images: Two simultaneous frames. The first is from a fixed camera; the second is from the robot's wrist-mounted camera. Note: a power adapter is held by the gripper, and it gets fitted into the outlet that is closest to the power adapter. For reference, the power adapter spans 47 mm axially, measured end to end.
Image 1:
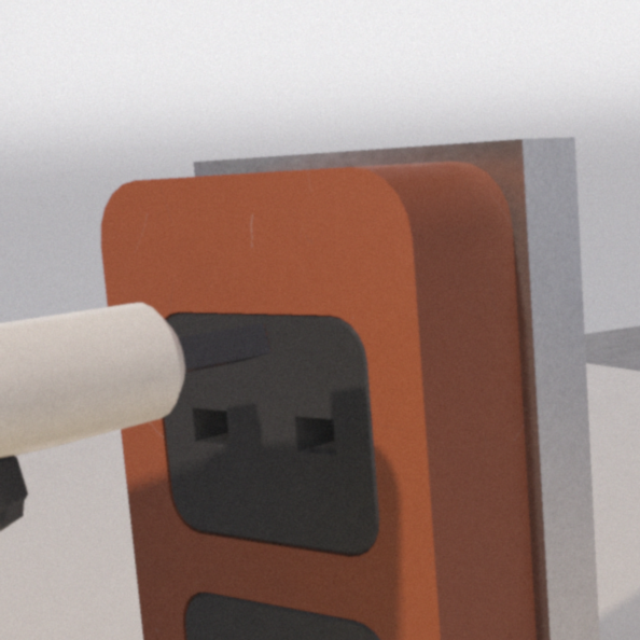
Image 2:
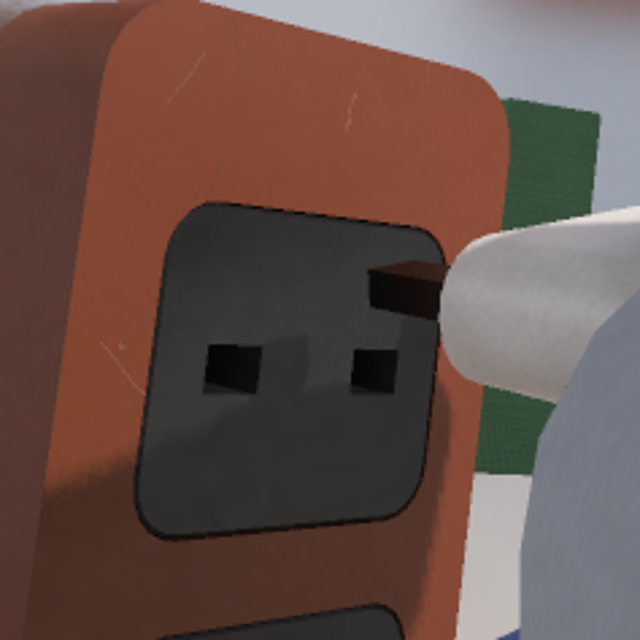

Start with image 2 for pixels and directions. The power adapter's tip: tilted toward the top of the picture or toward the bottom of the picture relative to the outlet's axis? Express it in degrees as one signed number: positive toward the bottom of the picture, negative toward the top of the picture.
-1
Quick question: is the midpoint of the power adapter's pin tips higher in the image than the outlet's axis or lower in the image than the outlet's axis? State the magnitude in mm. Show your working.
Tip at (465, 266), outlet at (307, 371)
Gap along the axis ≈ 15.6 mm
Pushed straight in, it lands at (366, 253)
Its miss has a component of 126.3 px toward the top of the picture
Scale that way ≈ 8.72 px/mm
Offset = 126.3 / 8.72 = 14.5 mm
So: Higher, 14.5 mm
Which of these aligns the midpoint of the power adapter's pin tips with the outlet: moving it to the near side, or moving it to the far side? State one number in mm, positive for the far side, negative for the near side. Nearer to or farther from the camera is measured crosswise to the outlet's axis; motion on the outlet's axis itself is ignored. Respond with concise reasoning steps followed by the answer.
Image 2: tip at (465, 266), outlet at (307, 371)
Image 1: tip at (208, 356), outlet at (261, 430)
Let g be the gap along the axis, d the offset away from image 2's camera, and s the offset downward in image 2
s ≈ -14.5 mm
In image 2 it looks 14.5 mm out along the axis: 0.69 g + 0.72 d + 0.05 s = 14.5
In image 1 it looks 4.2 mm out along the axis: 0.73 g - 0.65 d + 0.22 s = 4.2
Solving: g = 15.6 mm, d = 6.2 mm
So: -6.2
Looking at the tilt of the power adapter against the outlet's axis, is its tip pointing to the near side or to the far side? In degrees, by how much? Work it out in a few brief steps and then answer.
If it were straight, the power adapter would be seen about 49° from end-on
It's seen about 43° from end-on
Its back end leans 49 - 43 = 6° to the near side, so its tip points to the far side
So: Far side, 6 degrees
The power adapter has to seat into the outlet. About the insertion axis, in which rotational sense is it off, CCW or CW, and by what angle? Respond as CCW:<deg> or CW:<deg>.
CCW:13
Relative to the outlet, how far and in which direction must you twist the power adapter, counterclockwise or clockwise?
Twist it 13° clockwise.
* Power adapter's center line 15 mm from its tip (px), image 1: (113, 375)
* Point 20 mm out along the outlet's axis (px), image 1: (158, 458)
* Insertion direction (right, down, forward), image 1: [0.57, -0.17, 0.81]
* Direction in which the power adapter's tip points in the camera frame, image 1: [0.65, -0.18, 0.74]
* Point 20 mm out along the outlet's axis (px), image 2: (436, 400)
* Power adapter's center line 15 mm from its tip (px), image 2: (563, 282)
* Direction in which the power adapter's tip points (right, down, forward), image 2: [-0.65, -0.01, 0.76]
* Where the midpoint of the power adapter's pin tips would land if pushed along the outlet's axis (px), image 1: (288, 340)
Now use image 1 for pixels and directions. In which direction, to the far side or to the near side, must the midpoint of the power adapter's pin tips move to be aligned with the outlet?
Far side
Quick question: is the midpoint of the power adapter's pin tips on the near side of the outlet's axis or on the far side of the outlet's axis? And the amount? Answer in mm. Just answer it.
Near side, 10.1 mm
